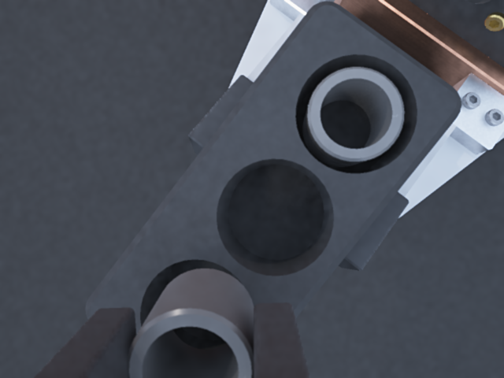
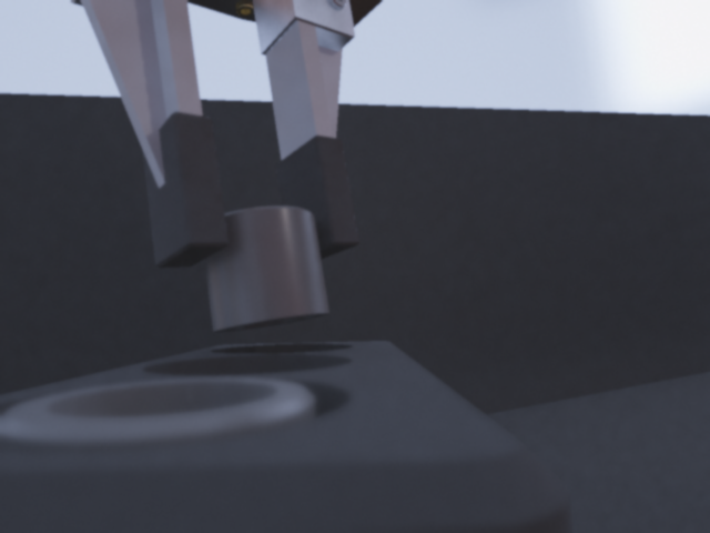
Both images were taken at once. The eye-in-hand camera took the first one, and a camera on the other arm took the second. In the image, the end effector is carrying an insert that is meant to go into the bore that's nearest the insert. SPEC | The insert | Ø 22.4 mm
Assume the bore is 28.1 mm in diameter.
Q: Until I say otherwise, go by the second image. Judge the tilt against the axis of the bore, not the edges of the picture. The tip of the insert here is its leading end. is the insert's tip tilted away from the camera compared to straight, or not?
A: no
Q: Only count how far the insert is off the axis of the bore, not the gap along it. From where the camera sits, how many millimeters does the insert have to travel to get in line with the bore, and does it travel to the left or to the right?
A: 1.9 mm, to the right
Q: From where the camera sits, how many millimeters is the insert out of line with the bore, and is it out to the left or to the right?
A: 1.9 mm, to the left
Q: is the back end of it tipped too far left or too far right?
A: left
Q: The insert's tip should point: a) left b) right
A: a
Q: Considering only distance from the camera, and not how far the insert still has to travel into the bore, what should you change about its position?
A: Move it farther from the camera
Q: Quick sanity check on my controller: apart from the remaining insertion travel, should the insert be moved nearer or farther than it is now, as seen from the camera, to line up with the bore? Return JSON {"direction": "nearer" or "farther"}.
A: {"direction": "farther"}
